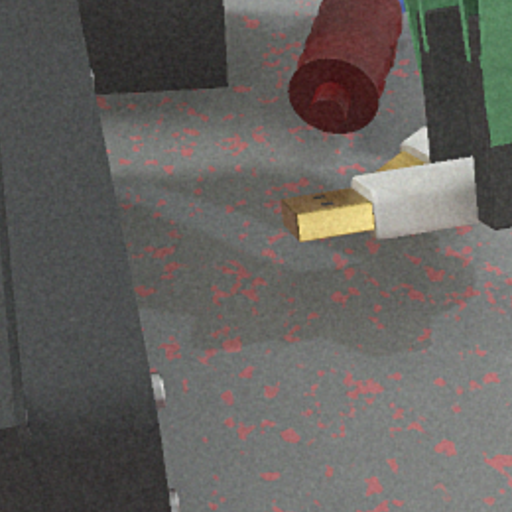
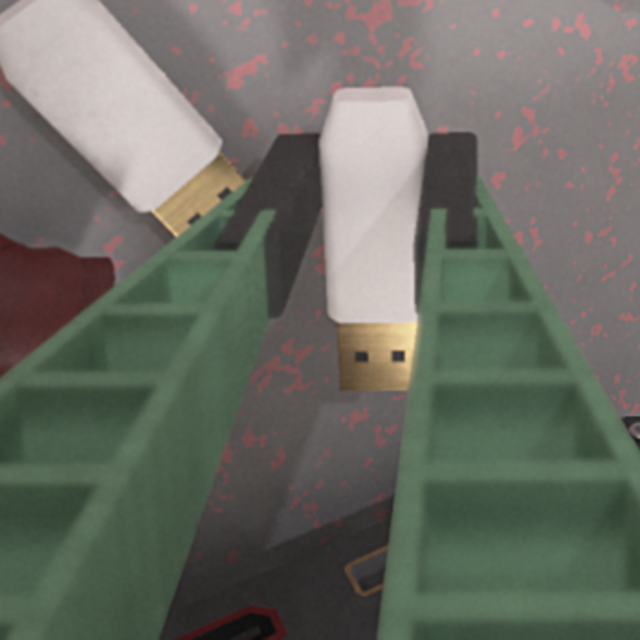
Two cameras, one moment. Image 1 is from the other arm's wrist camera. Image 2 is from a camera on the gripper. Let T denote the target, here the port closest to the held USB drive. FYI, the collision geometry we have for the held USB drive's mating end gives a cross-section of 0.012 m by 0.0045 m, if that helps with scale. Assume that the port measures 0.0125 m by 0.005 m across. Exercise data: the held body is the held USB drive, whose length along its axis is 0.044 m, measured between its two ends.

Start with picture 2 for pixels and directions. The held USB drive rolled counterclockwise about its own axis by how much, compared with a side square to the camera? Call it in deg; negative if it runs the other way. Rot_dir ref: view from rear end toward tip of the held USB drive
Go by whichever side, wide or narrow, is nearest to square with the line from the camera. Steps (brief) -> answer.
Across its tip, its midline runs from x=341, y=382 to x=423, y=381
Square to the camera, that would run from x=341, y=385 to x=423, y=378
So it's rolled about 7° clockwise
=> -7
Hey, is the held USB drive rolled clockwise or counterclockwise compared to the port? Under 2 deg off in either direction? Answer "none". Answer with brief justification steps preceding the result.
Across its tip, its midline runs from x=341, y=382 to x=423, y=381
Matched to the port, that would run from x=344, y=395 to x=419, y=369
So it's rolled about 30° clockwise
=> Clockwise
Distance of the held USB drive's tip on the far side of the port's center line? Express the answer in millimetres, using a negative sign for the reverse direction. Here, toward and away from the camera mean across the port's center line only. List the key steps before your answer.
Picture 2: tip at x=382, y=382, port at x=395, y=561
Picture 1: tip at x=289, y=220, port at x=115, y=224
Let g be the gap along the axis, d the offset away from picture 2's camera, and s the offset to the right in picture 2
s ≈ -1.0 mm
In picture 2 it looks 22.3 mm out along the axis: 0.72 g + 0.69 d = 22.3
In picture 1 it looks 26.7 mm out along the axis: 1.0 g - 0.01 d + 0.02 s = 26.7
Solving: g = 26.8 mm, d = 4.4 mm
=> 4.4
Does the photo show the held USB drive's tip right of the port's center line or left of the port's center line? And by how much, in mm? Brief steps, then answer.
Tip at x=382, y=382, port at x=395, y=561
Gap along the axis ≈ 26.8 mm
Pushed straight in, it lands at x=387, y=538
Its miss has a component of 6.7 px left
Scale that way ≈ 6.73 px/mm
Offset = 6.7 / 6.73 = 1.0 mm
=> Left, 1.0 mm
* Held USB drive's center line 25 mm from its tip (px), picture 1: x=443, y=194
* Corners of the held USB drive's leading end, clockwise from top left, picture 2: x=344, y=373, x=424, y=372, x=423, y=391, x=339, y=392
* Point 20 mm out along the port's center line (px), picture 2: x=391, y=443
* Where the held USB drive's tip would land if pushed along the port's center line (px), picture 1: x=119, y=249
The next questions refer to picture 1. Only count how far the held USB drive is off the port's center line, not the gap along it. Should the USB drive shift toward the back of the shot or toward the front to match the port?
Toward the front
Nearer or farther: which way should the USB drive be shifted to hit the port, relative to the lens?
Nearer
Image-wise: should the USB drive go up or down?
Up
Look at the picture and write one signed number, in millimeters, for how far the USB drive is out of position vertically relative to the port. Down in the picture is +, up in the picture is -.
+3.8 mm
